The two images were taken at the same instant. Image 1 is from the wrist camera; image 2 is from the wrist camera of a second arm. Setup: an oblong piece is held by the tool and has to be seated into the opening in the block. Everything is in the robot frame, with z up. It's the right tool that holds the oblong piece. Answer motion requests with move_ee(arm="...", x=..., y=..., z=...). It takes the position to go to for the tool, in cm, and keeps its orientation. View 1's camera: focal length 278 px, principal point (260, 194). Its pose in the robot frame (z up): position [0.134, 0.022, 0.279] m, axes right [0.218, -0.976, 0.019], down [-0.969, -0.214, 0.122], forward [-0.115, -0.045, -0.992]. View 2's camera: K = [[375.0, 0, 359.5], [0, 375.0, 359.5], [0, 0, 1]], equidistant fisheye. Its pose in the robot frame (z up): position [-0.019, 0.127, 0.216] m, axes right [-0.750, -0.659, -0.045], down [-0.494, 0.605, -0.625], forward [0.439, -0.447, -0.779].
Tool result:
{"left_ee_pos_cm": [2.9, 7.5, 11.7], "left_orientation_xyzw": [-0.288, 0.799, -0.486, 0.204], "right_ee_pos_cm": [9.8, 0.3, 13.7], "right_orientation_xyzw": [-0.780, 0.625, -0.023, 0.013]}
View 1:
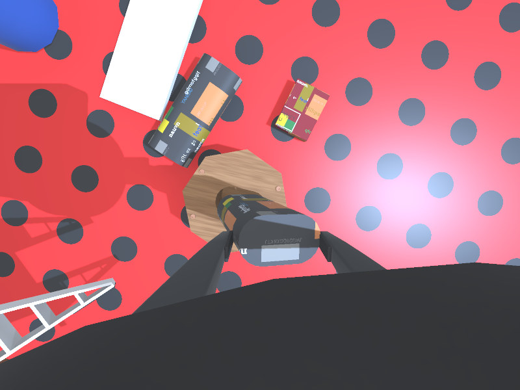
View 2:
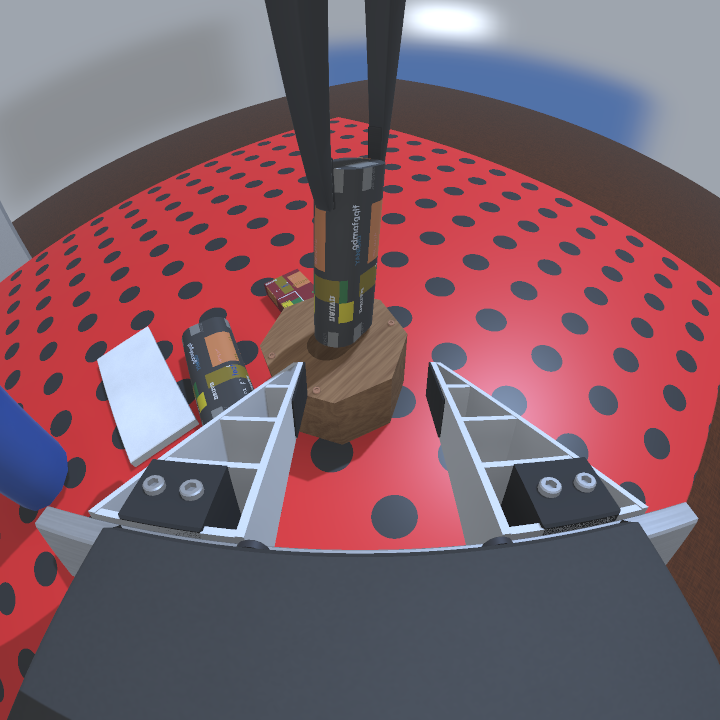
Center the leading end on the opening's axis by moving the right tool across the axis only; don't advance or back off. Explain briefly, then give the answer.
Now at [9.8, 0.3, 13.7]
Move by [0.3, 0.3, 0.0]
x: 9.8 + 0.3 = 10.1
y: 0.3 + 0.3 = 0.6
z: 13.7 + 0.0 = 13.7
=> move_ee(arm="right", x=10.1, y=0.6, z=13.7)
